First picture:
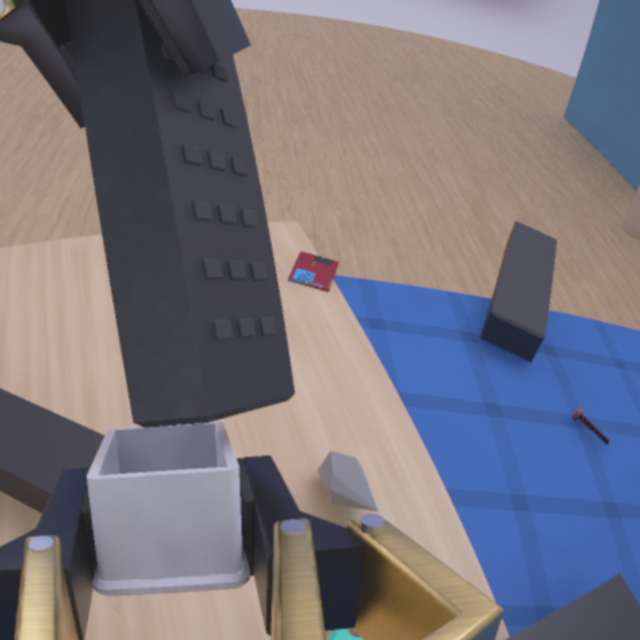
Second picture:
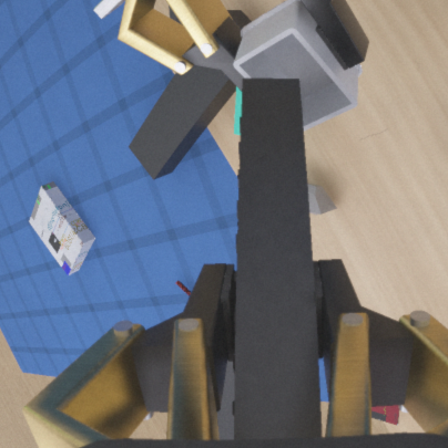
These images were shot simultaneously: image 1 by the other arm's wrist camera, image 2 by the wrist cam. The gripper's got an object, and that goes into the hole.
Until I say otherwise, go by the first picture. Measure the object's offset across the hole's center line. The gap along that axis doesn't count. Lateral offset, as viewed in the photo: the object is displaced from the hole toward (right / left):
Right
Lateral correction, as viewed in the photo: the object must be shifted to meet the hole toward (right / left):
Left
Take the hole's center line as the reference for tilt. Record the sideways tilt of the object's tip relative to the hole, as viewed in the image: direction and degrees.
Right, 5°
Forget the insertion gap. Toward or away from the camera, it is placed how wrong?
Too far away from the camera
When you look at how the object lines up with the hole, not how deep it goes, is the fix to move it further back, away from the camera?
No
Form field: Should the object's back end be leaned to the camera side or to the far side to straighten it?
The back end should be leaned 7° to the camera side.
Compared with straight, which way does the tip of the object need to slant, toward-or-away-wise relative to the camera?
Away from the camera
